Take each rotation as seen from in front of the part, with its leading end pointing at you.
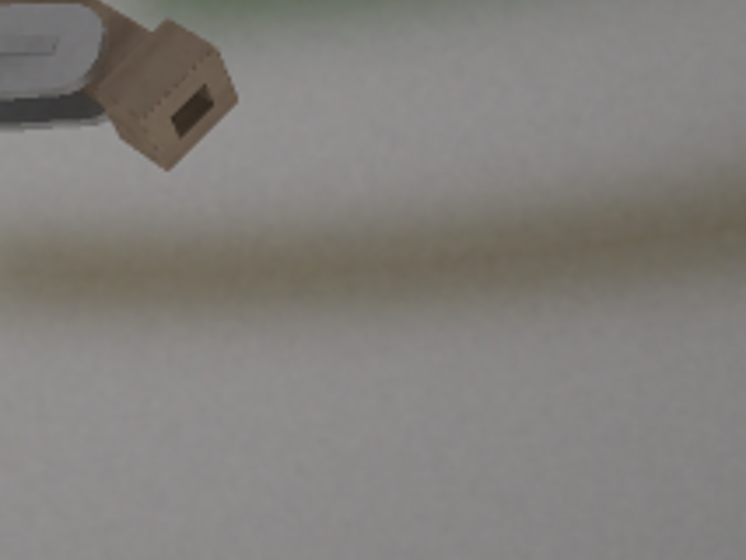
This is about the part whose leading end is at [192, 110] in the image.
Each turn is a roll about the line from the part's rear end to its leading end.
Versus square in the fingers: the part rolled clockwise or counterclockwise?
Clockwise
